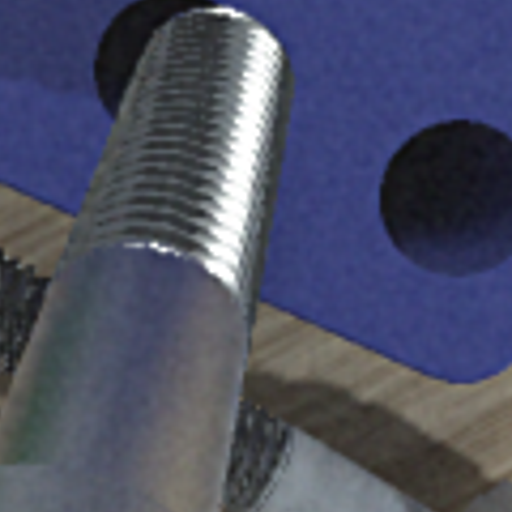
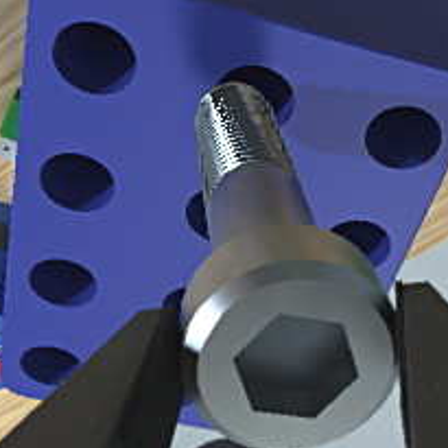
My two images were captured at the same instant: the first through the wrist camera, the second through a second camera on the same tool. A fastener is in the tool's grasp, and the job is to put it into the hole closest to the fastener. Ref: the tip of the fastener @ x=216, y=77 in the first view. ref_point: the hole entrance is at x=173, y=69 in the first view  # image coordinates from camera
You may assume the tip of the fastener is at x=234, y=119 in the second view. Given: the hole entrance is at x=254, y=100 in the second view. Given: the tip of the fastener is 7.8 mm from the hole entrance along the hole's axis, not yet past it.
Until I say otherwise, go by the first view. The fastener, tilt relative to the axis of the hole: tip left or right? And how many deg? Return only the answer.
right, 12°
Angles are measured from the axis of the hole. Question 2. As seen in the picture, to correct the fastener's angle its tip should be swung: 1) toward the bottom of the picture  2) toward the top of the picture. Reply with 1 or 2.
1
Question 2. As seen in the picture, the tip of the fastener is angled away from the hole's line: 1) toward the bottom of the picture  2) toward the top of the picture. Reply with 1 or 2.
2
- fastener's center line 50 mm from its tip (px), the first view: x=162, y=268
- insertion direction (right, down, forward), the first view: [0.02, -0.07, 1.00]
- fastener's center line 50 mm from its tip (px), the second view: x=251, y=188
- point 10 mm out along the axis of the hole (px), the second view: x=251, y=122
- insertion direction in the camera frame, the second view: [-0.01, -0.68, 0.73]
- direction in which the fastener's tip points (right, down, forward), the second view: [-0.19, -0.42, 0.89]
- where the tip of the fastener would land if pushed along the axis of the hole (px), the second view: x=236, y=102
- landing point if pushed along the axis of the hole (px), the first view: x=210, y=70
